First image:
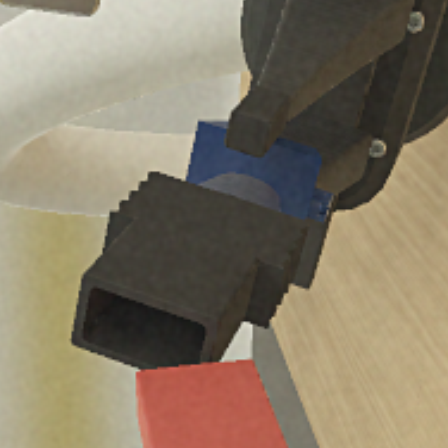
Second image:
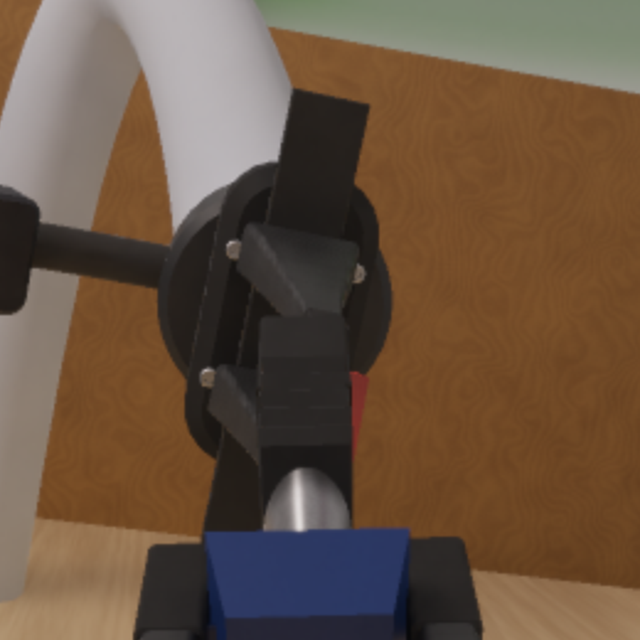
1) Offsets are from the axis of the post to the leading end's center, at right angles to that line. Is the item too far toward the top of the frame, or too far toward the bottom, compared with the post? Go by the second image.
Too far toward the top
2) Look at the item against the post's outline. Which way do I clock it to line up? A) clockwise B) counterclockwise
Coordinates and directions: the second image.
A
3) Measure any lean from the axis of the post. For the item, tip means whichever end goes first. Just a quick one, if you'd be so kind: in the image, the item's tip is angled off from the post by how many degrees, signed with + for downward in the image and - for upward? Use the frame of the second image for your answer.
-26°
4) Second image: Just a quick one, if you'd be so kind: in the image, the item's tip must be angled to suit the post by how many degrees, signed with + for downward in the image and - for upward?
+26°
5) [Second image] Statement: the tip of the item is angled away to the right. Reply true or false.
true
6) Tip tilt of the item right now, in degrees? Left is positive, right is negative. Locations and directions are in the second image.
-5°
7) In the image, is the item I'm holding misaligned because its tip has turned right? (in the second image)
Yes
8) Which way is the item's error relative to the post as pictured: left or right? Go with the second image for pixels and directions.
Left
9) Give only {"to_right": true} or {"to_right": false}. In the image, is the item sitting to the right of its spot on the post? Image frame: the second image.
{"to_right": false}
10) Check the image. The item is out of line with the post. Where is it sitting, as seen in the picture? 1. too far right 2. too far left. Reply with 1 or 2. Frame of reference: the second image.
2
